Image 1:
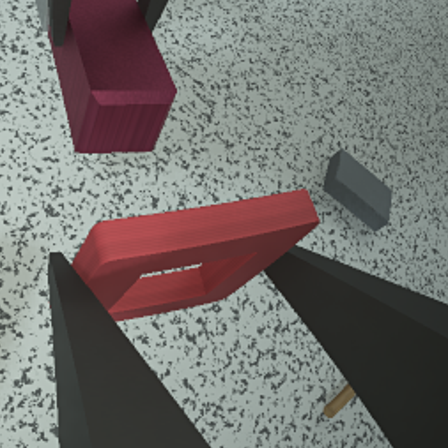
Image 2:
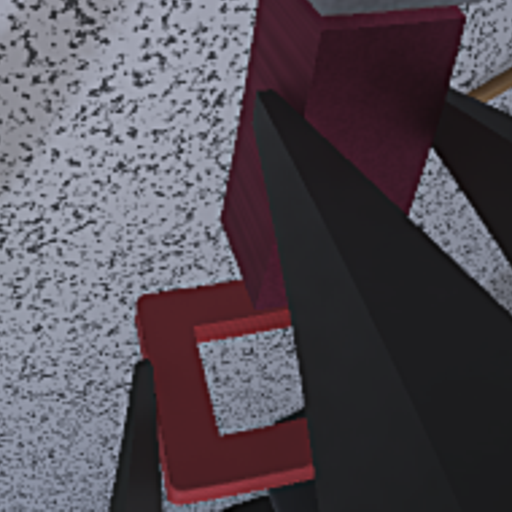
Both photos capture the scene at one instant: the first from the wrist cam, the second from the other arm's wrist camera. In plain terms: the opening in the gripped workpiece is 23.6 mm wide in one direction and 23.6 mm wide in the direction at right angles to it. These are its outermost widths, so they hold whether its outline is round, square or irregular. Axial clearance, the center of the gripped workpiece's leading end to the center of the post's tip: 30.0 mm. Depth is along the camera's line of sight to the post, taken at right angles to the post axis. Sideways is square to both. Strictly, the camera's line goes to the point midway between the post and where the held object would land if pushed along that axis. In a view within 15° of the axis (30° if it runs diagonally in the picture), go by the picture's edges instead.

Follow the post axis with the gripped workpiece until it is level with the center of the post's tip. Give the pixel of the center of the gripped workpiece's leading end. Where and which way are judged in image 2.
(309, 248)
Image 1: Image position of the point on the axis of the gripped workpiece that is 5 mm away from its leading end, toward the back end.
(176, 278)
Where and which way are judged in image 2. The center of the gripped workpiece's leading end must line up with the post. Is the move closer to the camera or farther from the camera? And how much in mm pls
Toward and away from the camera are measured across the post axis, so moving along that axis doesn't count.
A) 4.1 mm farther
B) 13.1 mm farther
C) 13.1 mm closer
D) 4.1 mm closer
D
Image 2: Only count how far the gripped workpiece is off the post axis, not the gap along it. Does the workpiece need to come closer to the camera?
Yes.
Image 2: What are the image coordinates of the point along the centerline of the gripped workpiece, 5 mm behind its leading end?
(266, 380)
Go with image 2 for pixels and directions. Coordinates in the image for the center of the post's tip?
(295, 263)
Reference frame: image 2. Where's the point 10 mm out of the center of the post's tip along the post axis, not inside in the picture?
(282, 307)
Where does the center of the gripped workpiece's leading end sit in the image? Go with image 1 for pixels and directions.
(170, 254)
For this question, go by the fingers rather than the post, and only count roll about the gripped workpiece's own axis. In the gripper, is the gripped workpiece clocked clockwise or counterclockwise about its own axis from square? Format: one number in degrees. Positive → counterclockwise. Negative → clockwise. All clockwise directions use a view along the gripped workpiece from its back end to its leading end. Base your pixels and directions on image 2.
2
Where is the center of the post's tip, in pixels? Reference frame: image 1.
(126, 129)
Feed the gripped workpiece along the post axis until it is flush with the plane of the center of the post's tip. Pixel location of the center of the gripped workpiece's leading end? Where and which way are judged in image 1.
(137, 137)
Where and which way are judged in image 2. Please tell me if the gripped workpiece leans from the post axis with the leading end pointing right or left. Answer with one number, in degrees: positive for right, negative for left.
-1
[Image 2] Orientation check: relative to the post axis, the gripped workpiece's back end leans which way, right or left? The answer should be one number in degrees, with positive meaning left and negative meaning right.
-1
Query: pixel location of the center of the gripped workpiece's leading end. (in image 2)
(271, 366)
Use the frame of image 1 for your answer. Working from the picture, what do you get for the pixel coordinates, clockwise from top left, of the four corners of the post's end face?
(99, 104), (169, 104), (149, 152), (86, 153)
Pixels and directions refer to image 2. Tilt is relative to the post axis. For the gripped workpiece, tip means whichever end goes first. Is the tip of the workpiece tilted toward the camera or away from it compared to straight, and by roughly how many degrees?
Toward the camera, 8°
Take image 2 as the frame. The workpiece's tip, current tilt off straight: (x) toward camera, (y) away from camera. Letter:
x
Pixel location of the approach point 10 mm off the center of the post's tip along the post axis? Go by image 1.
(137, 165)
